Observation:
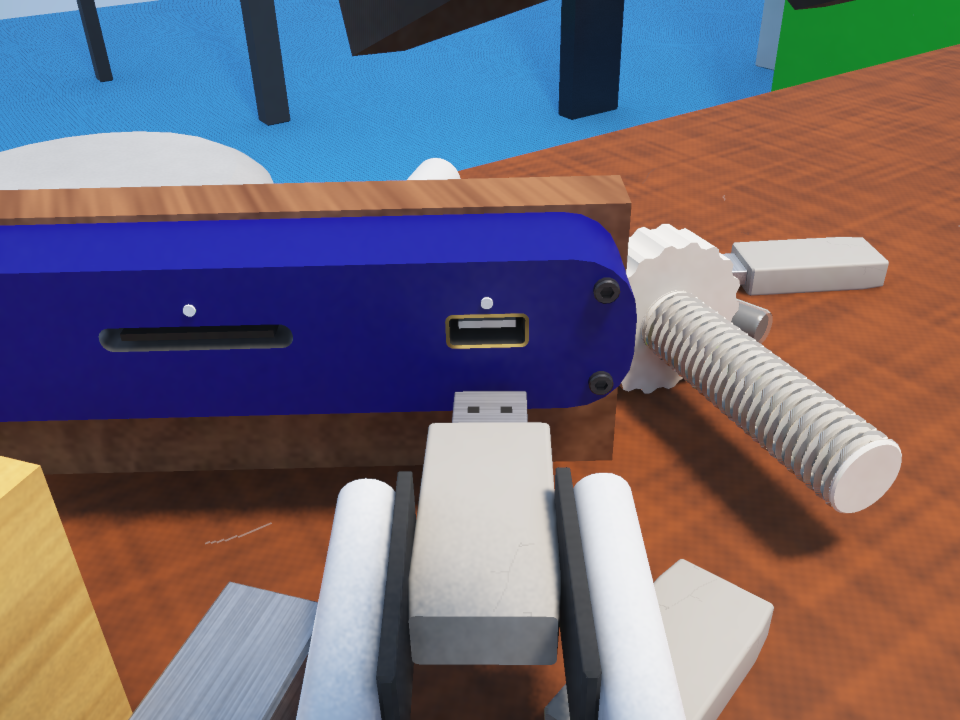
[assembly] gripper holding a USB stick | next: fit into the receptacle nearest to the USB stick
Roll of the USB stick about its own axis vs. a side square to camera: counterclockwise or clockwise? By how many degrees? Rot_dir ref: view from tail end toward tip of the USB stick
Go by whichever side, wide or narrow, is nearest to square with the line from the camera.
2° counterclockwise

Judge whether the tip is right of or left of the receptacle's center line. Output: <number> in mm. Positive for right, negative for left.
0

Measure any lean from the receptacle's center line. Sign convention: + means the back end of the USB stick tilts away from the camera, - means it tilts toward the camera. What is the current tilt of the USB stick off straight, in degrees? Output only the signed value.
-2

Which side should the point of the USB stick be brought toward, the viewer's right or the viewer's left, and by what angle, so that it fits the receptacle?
The viewer's left, 2°

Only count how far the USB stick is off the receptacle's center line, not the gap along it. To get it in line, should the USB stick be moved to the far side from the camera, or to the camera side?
To the camera side, 10 mm.

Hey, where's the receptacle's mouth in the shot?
[487, 331]

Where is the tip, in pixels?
[490, 402]

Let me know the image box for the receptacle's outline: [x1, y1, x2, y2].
[448, 316, 525, 345]

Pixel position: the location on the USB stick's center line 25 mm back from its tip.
[487, 497]

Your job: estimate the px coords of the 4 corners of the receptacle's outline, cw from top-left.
[448, 318], [525, 316], [525, 343], [450, 345]

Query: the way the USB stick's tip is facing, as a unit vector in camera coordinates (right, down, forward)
[0.02, -0.51, 0.86]

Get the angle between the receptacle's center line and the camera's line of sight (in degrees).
30

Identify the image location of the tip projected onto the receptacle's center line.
[488, 351]

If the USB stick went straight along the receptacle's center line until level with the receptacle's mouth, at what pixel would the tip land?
[489, 380]
